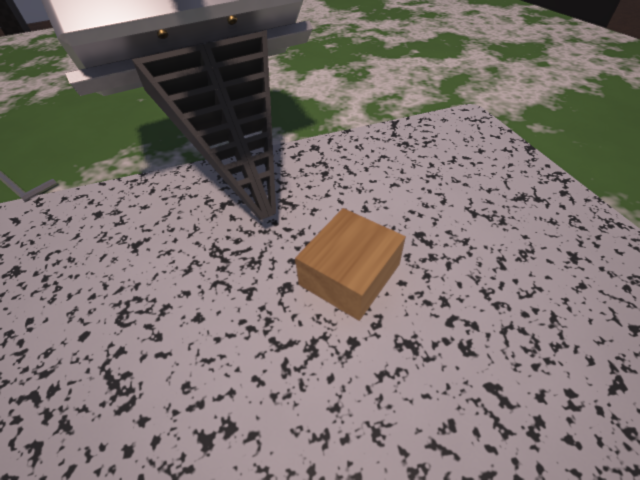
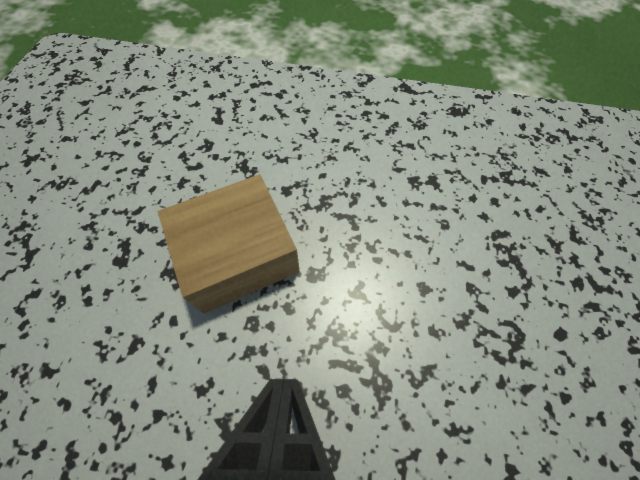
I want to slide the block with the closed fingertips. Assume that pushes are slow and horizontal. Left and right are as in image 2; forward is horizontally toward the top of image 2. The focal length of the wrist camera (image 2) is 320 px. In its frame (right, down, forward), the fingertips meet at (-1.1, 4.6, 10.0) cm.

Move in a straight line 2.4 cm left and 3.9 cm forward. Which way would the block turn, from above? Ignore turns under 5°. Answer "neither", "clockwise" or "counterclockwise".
clockwise
